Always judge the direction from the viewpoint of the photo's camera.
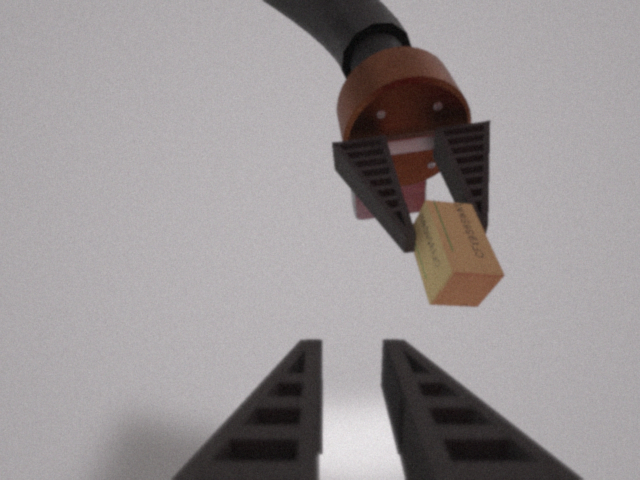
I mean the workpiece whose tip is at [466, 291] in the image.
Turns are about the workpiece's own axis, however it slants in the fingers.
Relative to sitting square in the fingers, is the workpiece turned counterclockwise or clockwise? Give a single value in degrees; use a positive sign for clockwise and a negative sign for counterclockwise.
18
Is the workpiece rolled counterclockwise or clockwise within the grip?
Clockwise
